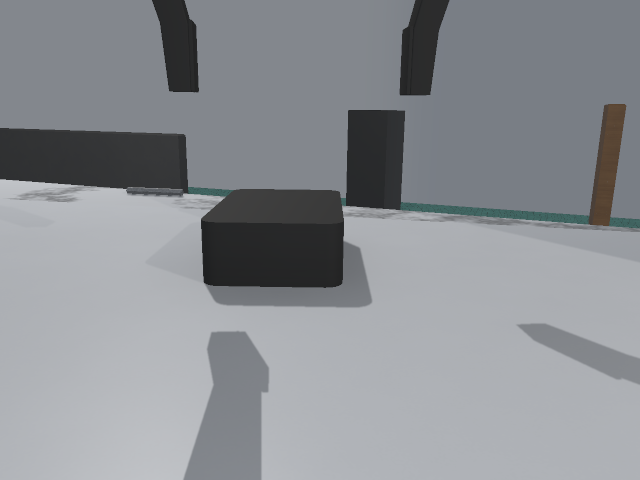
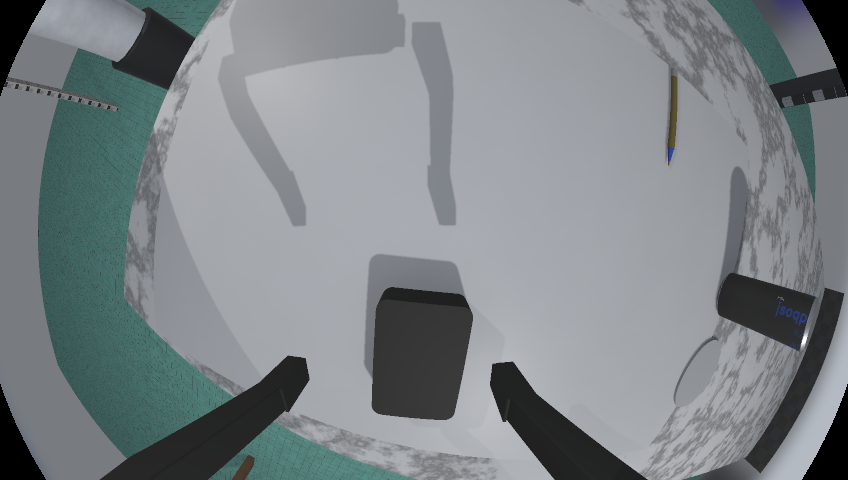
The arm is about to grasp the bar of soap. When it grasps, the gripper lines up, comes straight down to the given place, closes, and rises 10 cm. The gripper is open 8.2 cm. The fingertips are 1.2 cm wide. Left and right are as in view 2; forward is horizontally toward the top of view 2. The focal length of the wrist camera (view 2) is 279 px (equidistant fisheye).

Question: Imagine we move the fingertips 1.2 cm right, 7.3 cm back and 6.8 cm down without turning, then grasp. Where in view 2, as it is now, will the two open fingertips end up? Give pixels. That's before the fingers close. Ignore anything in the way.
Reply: (371, 401) and (478, 401)

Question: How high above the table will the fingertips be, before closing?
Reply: 0.7 cm

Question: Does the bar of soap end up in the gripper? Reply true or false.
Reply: false
